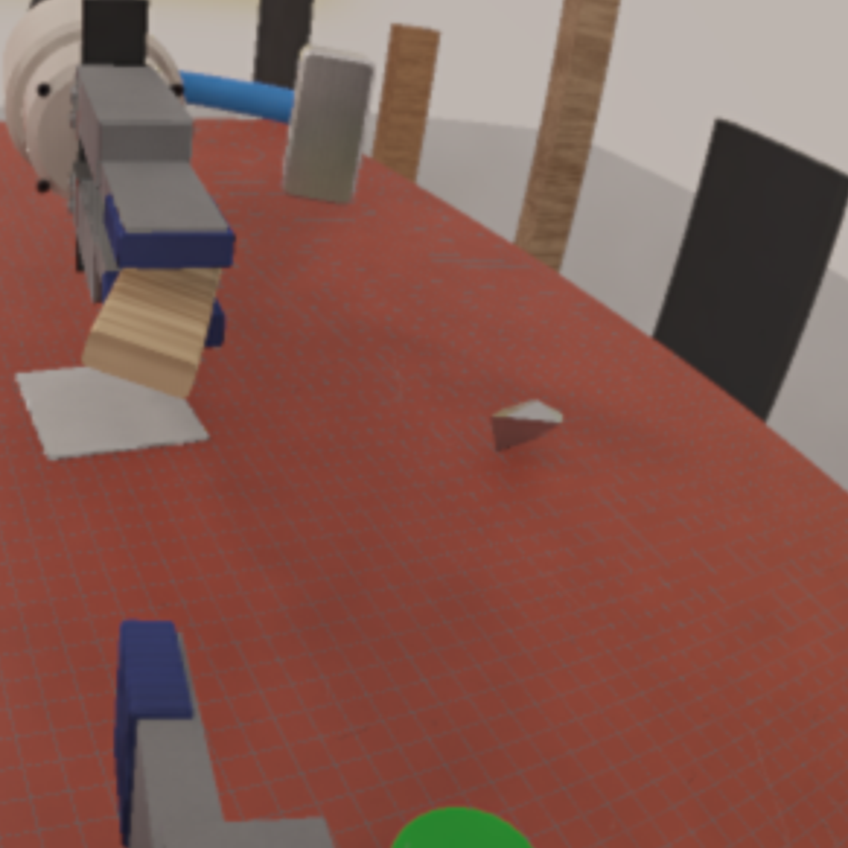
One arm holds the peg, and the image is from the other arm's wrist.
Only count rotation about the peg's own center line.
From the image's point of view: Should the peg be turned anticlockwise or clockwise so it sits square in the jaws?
anticlockwise
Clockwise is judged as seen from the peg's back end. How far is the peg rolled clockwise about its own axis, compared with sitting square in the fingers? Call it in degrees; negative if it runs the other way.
-13
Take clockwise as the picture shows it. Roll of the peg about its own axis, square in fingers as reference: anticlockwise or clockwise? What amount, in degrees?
clockwise, 13°
